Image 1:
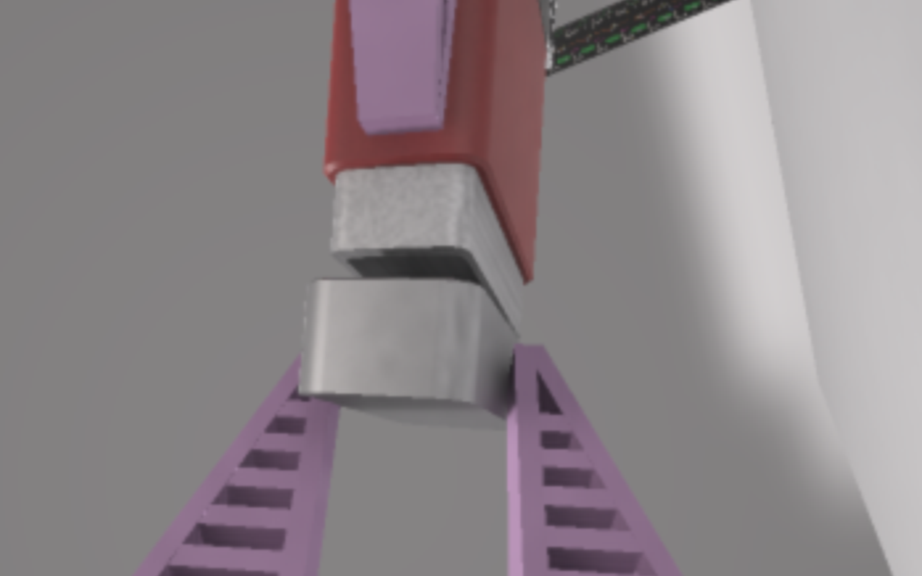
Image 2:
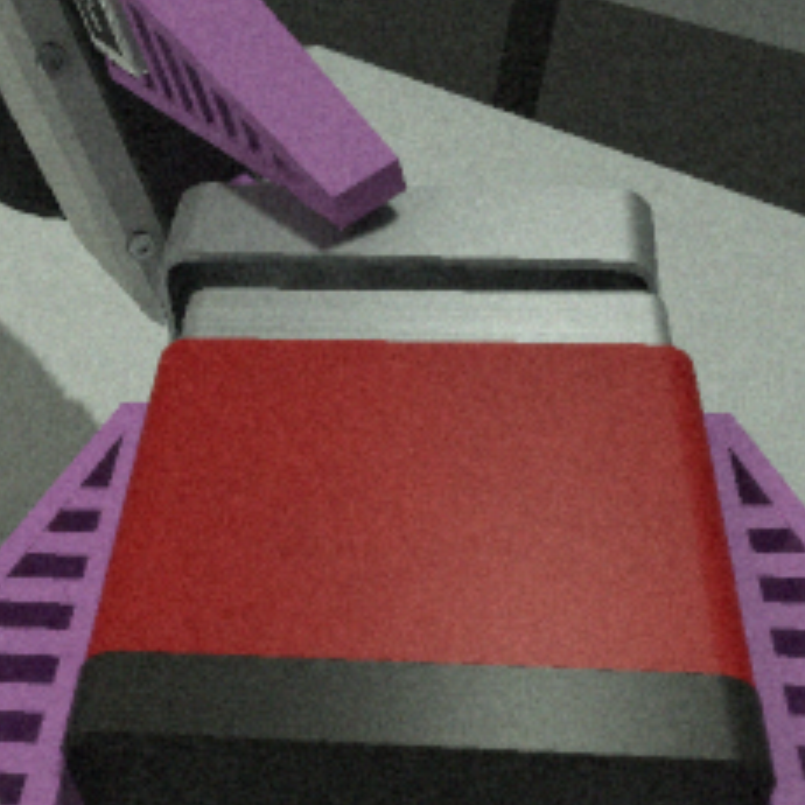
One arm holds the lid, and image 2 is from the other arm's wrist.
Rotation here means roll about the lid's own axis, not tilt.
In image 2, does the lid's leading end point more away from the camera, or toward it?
Toward
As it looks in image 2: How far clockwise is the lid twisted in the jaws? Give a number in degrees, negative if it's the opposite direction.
13
